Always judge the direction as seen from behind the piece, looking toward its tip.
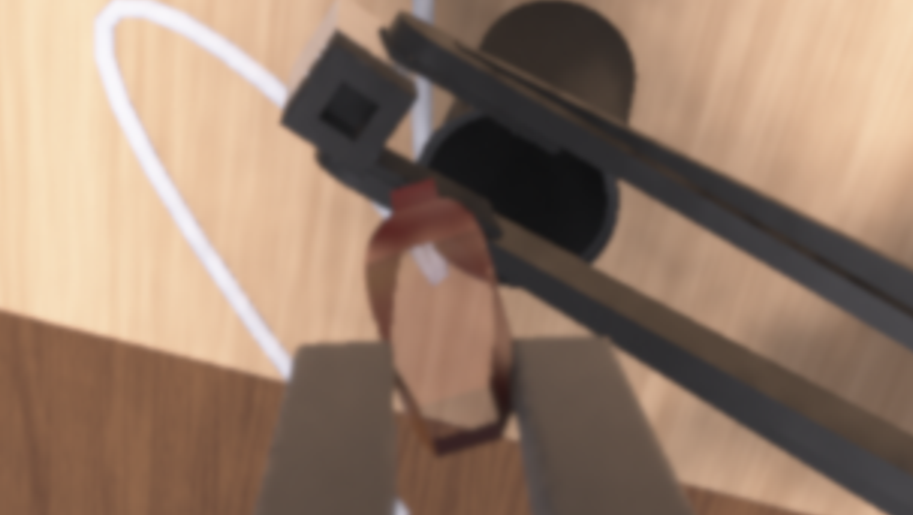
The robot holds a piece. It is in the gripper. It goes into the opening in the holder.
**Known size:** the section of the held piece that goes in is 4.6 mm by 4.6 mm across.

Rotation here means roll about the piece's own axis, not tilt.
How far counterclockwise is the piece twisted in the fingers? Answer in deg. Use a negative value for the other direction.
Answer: 16
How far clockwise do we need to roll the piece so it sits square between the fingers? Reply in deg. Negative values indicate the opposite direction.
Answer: 16
